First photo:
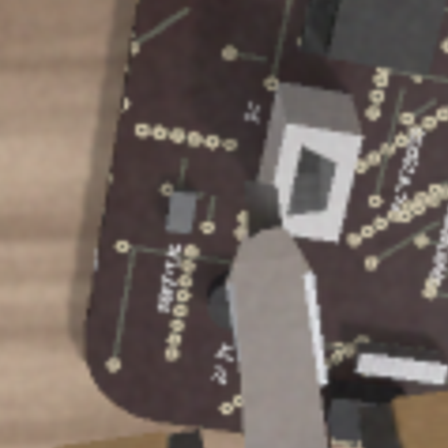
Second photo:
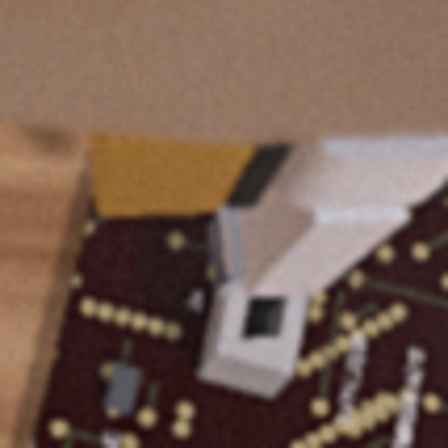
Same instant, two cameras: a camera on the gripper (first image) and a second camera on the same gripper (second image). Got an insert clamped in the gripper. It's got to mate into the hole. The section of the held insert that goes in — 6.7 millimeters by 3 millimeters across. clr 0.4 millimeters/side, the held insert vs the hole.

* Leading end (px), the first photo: (263, 204)
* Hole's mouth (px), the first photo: (312, 184)
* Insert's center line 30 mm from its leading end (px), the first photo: (283, 387)
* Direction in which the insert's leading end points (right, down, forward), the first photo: [-0.11, -0.63, 0.77]
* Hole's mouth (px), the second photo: (266, 307)
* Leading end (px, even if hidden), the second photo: (226, 263)
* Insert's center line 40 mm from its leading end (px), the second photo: (316, 147)
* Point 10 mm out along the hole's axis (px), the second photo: (287, 280)
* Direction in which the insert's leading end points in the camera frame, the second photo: [0.05, 0.32, 0.95]
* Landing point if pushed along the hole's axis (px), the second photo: (211, 286)
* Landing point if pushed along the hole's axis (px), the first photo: (258, 168)
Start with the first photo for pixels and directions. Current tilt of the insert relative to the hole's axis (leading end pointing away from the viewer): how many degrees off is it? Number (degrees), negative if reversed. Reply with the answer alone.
-4
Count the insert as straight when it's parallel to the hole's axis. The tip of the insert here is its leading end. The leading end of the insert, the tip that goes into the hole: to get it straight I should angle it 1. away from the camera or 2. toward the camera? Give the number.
1
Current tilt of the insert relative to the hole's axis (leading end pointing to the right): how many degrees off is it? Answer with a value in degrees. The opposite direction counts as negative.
+2
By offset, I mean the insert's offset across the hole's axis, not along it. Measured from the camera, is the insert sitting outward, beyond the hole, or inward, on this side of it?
Inward
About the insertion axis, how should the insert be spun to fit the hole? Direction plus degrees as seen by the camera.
CW 18°
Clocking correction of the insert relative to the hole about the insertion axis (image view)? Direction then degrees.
CW 18 deg
